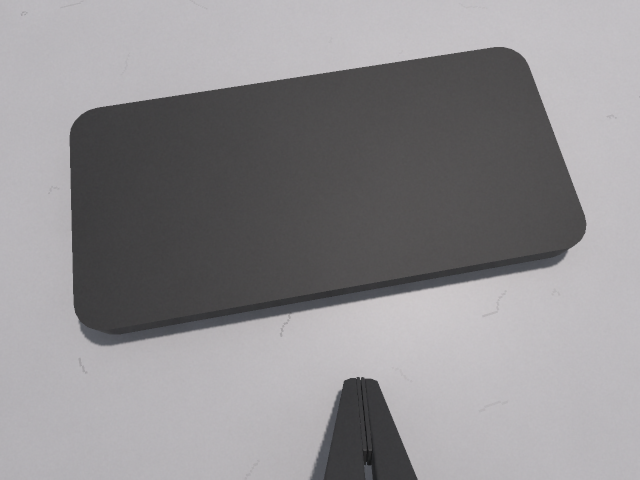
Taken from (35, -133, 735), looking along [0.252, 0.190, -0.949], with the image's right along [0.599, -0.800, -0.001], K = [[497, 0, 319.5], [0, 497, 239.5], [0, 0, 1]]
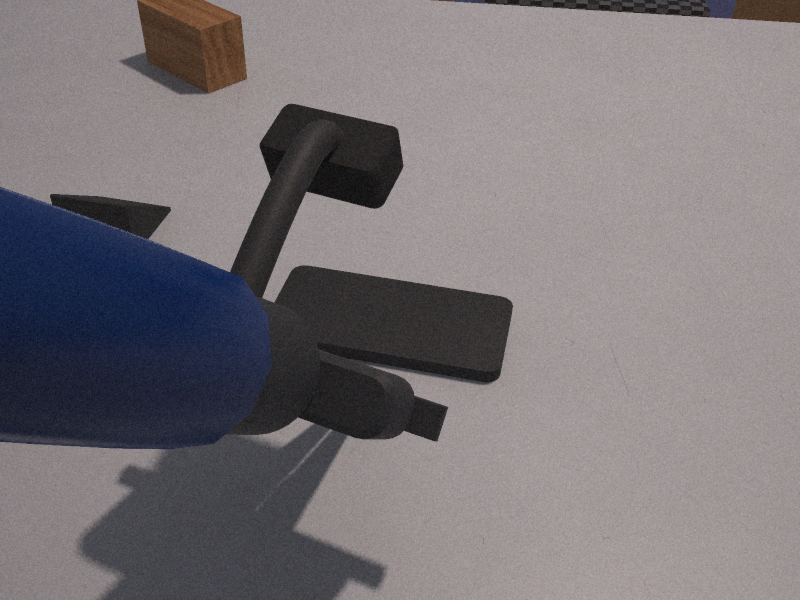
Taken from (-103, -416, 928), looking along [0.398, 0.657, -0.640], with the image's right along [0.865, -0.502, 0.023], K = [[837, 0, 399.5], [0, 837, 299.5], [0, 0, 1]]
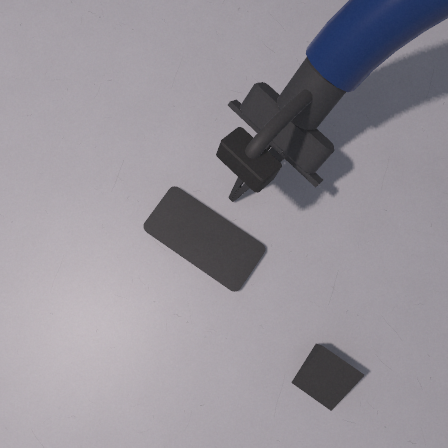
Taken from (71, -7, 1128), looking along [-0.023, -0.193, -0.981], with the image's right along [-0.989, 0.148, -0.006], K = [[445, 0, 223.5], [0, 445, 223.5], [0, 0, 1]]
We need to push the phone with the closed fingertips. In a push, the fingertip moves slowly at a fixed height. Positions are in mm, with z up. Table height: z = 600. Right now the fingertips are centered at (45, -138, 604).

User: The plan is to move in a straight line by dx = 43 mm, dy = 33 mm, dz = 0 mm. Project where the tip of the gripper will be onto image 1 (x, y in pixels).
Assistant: (353, 190)

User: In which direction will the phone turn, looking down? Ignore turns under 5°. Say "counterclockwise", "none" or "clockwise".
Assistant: counterclockwise

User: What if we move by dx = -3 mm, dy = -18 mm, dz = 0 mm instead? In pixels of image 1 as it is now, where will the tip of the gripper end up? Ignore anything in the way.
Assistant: (411, 440)

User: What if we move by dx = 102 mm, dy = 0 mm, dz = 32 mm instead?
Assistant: (610, 32)
